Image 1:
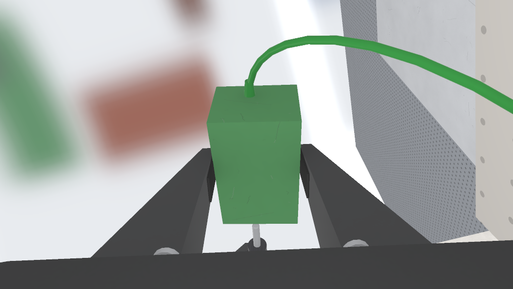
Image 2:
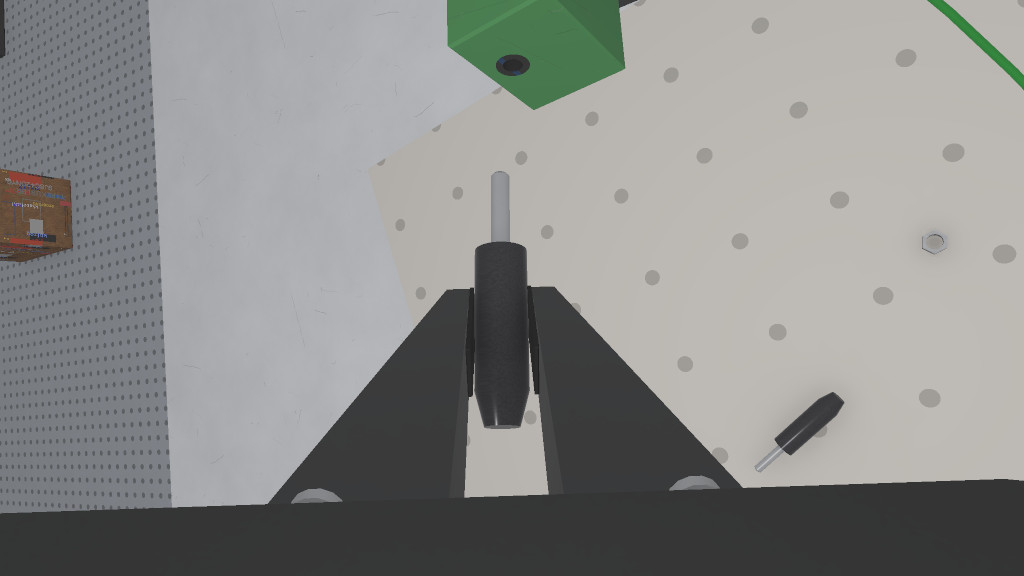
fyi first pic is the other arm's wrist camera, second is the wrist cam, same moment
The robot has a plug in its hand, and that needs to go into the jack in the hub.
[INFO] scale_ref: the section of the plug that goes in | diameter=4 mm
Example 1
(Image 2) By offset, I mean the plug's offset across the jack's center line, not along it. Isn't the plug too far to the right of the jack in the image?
No
